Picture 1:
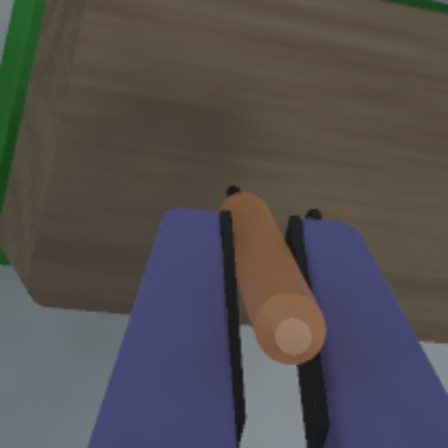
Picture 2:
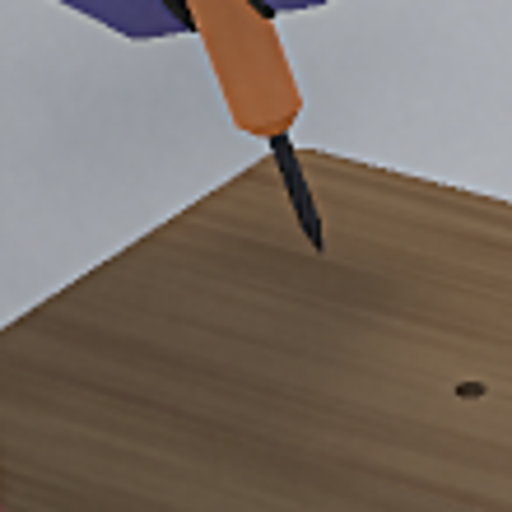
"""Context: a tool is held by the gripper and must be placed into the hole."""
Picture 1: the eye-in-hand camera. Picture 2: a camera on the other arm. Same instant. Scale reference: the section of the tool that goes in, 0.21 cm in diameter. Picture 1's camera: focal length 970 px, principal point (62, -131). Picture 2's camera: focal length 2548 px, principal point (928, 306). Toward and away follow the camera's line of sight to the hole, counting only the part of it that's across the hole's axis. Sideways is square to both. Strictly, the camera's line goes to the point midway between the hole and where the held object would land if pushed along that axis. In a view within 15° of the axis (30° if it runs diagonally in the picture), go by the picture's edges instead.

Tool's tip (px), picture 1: (231, 186)
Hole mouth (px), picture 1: (313, 218)
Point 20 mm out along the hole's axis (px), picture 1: (387, 267)
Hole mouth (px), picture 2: (470, 389)
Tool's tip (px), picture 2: (321, 253)
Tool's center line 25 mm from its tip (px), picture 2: (235, 25)
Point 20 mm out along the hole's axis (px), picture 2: (467, 211)
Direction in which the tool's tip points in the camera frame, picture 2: [0.25, 0.89, 0.37]
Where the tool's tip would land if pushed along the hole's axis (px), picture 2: (324, 316)
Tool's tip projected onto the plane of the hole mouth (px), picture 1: (209, 171)

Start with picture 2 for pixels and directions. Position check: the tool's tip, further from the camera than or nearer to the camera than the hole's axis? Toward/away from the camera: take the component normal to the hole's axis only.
Further

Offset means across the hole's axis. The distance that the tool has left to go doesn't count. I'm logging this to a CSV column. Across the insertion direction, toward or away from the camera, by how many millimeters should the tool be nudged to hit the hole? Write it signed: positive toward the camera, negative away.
15

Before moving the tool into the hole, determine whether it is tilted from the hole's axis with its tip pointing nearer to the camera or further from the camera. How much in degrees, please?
Nearer, 10°

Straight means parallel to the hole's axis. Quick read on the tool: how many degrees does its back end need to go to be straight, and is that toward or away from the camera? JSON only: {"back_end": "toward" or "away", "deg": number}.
{"back_end": "toward", "deg": 10}

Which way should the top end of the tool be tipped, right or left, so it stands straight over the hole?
It should be tipped right.

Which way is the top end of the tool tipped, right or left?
It's tipped left.

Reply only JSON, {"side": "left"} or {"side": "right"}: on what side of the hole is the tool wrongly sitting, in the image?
{"side": "left"}

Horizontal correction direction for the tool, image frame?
right

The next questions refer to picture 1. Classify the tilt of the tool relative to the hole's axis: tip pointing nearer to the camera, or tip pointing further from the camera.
Further

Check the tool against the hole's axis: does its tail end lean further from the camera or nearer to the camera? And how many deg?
Nearer, 18°
